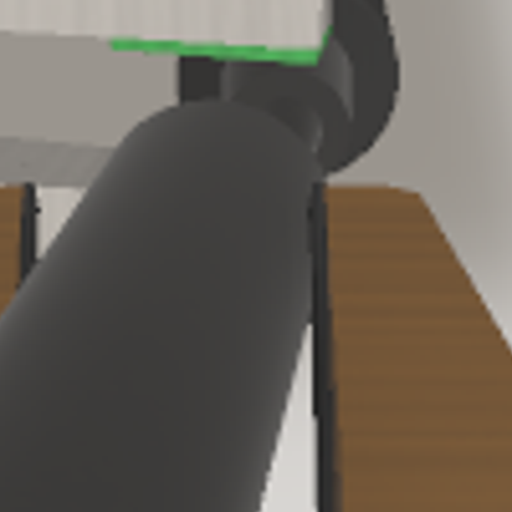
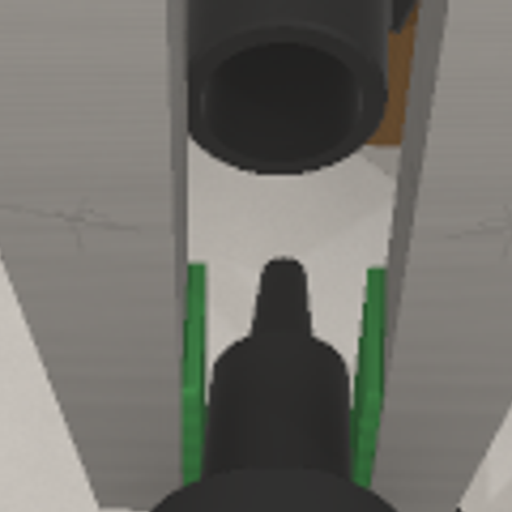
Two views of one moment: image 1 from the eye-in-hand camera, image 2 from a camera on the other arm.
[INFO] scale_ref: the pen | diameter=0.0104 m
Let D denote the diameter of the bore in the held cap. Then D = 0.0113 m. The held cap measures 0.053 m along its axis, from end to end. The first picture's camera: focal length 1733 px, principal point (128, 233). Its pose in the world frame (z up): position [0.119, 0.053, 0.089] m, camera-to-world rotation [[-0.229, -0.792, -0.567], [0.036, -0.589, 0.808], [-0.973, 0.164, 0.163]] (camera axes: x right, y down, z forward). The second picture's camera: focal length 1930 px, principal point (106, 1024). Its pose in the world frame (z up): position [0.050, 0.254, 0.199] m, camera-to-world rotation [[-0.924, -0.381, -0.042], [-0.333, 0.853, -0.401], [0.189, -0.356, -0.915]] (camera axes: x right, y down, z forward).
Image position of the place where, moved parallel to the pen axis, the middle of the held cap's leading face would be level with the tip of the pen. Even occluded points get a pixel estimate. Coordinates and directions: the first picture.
(221, 157)

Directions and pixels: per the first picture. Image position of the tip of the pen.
(286, 169)

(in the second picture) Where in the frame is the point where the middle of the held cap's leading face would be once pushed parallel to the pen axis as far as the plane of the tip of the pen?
(276, 225)

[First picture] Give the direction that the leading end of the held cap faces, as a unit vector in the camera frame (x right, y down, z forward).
[0.20, -0.34, 0.92]

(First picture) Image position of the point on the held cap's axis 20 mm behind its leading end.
(157, 336)

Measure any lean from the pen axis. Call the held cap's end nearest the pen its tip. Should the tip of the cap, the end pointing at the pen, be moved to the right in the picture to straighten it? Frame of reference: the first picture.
No

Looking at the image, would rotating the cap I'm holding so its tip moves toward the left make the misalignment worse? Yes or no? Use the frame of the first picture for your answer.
No

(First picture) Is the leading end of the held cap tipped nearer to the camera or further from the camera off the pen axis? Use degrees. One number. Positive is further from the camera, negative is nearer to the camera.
0

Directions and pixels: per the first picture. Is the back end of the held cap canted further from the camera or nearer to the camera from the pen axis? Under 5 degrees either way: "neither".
neither

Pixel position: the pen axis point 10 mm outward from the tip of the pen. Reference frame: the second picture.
(287, 165)

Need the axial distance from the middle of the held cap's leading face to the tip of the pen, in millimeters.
11.0

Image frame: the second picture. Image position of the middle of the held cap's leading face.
(281, 104)

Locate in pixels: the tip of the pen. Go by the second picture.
(283, 273)

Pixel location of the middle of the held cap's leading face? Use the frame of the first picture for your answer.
(215, 210)

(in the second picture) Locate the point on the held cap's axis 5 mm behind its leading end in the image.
(283, 46)

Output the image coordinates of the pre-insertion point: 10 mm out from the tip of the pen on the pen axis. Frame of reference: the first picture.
(285, 218)
